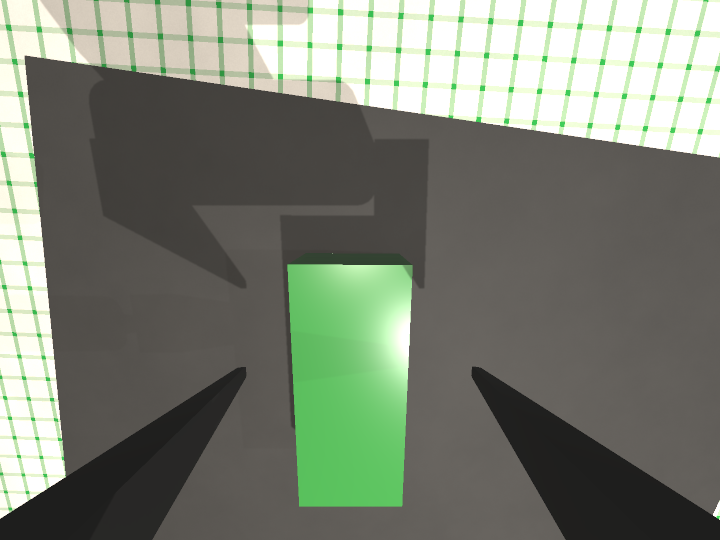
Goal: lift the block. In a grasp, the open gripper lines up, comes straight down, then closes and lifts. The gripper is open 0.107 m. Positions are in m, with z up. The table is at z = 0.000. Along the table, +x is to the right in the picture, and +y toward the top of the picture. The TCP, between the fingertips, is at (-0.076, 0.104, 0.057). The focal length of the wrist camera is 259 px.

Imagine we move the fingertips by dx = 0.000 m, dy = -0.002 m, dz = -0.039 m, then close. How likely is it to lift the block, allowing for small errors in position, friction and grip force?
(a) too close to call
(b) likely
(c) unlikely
b

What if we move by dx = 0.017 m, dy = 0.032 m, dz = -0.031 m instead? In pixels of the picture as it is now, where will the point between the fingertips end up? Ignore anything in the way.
(388, 289)

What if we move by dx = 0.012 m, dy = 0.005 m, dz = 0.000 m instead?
(383, 360)
